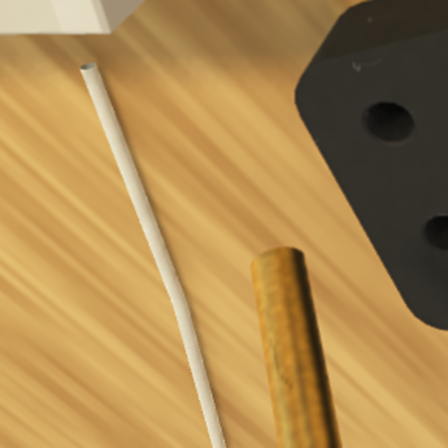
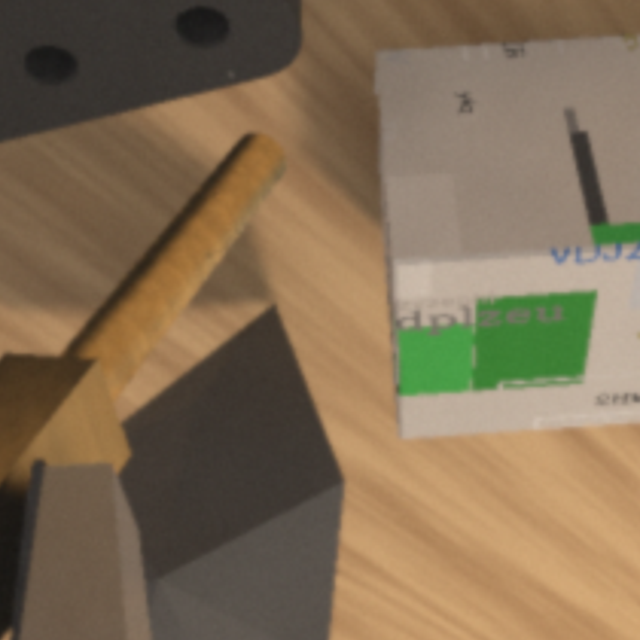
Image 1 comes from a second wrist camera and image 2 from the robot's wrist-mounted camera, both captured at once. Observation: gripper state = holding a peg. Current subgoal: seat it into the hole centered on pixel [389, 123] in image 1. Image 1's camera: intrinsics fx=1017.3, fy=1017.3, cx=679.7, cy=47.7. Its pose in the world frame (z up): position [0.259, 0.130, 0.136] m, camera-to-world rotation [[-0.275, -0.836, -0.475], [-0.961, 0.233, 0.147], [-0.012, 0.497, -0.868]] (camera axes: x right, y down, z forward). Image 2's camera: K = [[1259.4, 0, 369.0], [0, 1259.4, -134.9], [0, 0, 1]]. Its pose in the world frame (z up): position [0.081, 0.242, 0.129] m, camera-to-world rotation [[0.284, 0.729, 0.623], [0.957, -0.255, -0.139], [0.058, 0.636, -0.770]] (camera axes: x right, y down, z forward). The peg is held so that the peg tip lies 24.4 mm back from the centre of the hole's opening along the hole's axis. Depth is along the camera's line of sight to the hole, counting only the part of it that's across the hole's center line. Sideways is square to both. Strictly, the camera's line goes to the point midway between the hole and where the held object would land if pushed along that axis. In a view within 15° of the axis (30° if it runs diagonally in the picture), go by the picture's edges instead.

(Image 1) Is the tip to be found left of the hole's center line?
yes
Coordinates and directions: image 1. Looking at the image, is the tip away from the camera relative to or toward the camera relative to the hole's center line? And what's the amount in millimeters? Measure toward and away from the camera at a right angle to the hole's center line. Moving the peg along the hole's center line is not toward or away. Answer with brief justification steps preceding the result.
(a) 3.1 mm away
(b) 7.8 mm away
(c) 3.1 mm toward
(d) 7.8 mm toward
Image 1: tip at (277, 262), hole at (389, 123)
Image 2: tip at (261, 157), hole at (201, 27)
Let g be the gap along the axis, d the offset away from image 1's camera, and s the offset to the right in image 1
s ≈ -5.0 mm
In image 1 it looks 21.0 mm out along the axis: 0.61 g + 0.79 d + 0.02 s = 21.0
In image 2 it looks 14.1 mm out along the axis: 0.73 g - 0.64 d - 0.25 s = 14.1
Solving: g = 24.5 mm, d = 7.8 mm
=> b
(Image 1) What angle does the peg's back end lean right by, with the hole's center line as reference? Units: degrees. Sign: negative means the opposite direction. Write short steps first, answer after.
Tip at (277, 262)
20 mm back along its center line: (303, 408)
If it were straight, that would be at (211, 388)
The difference has a component of 92.3 px right
At about 9.34 px/mm, that's 92.3 / 9.34 = 9.9 mm
Its back end leans asin(9.9 / 20) = 30° that way, so its tip points left
=> 30
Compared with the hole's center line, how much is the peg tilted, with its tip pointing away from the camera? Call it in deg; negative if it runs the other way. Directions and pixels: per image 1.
-5
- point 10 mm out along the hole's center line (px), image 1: (369, 165)
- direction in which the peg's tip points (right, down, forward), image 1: [-0.39, -0.70, 0.61]
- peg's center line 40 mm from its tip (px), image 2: (60, 411)
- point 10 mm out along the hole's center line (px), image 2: (197, 87)
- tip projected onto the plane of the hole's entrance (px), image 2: (262, 0)
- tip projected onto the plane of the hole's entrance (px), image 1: (337, 148)
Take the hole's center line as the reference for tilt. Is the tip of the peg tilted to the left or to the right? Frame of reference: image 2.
The tip is tilted to the right.
